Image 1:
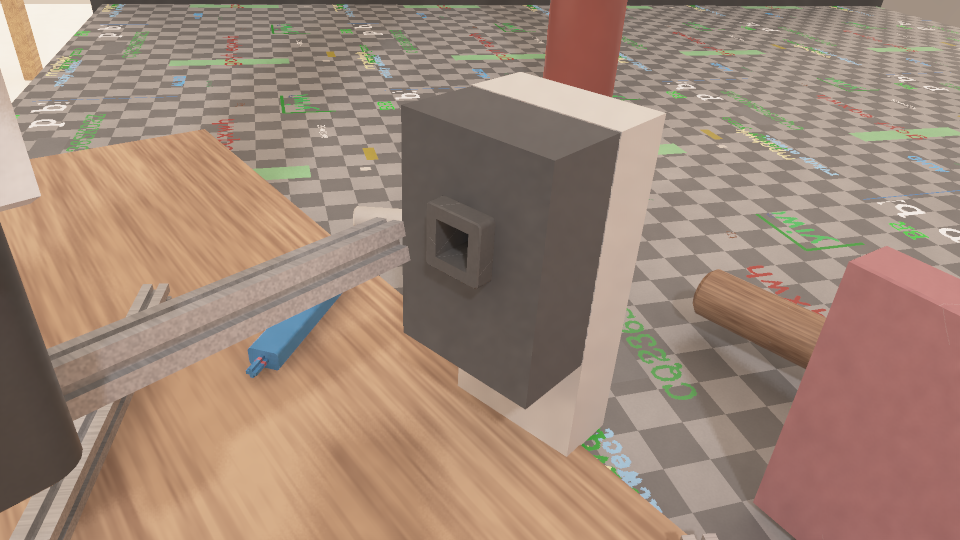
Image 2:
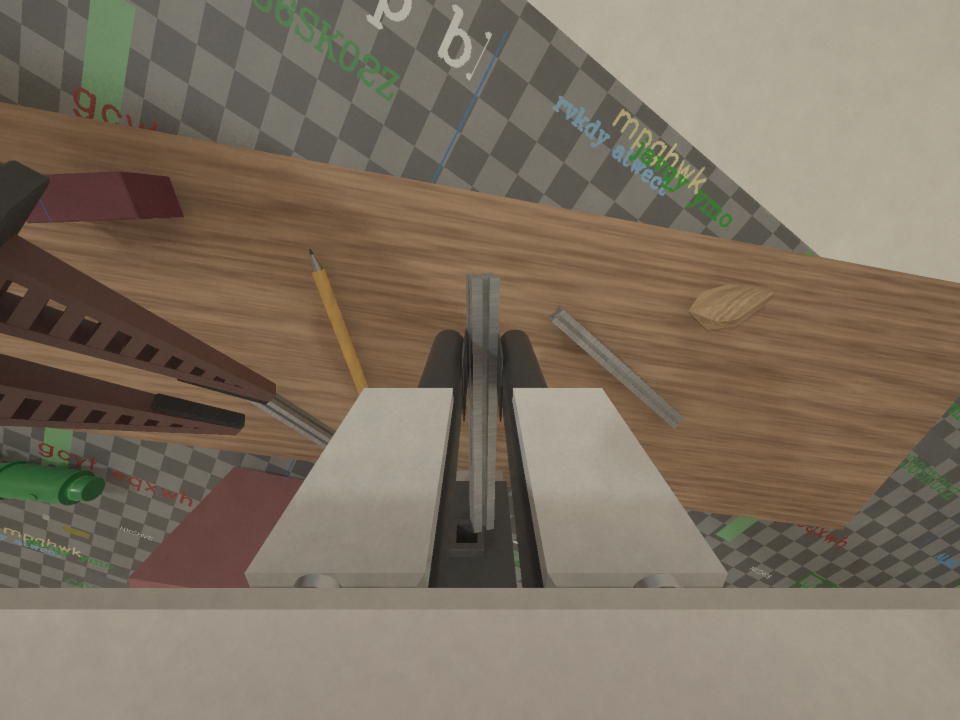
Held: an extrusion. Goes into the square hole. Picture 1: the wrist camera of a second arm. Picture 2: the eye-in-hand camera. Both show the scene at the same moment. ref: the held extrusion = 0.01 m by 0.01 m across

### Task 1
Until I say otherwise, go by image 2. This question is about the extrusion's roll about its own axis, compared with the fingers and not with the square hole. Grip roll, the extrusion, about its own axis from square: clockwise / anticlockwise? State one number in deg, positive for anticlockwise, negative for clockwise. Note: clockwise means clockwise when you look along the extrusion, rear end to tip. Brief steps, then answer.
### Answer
Across its tip, its midline runs from [472, 524] to [491, 520]
Square in the fingers, that would run from [471, 522] to [491, 522]
So it's rolled about 14° anticlockwise
So: 14
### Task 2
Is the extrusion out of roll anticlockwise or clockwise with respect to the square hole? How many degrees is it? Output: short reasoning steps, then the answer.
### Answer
Across its tip, its midline runs from [472, 524] to [491, 520]
Matched to the square hole, that would run from [471, 522] to [491, 522]
So it's rolled about 14° anticlockwise
So: 14° anticlockwise
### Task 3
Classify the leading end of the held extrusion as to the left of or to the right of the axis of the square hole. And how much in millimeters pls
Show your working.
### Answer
Tip at [481, 522], square hole at [467, 533]
Gap along the axis ≈ 12.5 mm
Pushed straight in, it lands at [481, 539]
Its miss has a component of 14.5 px to the right
Scale that way ≈ 1.9 px/mm
Offset = 14.5 / 1.9 = 7.6 mm
So: 7.6 mm right
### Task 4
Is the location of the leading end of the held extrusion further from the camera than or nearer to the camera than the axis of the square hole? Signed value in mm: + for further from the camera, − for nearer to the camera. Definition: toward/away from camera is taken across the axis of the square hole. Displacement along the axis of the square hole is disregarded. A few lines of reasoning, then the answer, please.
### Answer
Image 2: tip at [481, 522], square hole at [467, 533]
Image 1: tip at [393, 238], square hole at [451, 245]
Let g be the gap along the axis, d the offset away from image 2's camera, and s the offset to the right in image 2
s ≈ 7.7 mm
In image 2 it looks 4.6 mm out along the axis: 0.62 g + 0.78 d - 0.02 s = 4.6
In image 1 it looks -7.8 mm across the axis (down is positive): 0.79 d - 0.62 s = -7.8
Solving: g = 12.5 mm, d = -3.8 mm
So: -3.8
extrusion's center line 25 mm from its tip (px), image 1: [308, 275]
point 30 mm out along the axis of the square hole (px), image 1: [358, 290]
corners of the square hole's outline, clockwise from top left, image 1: [436, 218], [468, 234], [466, 273], [435, 256]
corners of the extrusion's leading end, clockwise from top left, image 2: [469, 516], [488, 512], [494, 528], [474, 533]
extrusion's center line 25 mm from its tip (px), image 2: [481, 485]
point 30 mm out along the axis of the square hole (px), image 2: [466, 491]
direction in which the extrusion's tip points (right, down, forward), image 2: [0.00, 0.91, 0.41]
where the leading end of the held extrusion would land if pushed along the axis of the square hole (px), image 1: [429, 222]
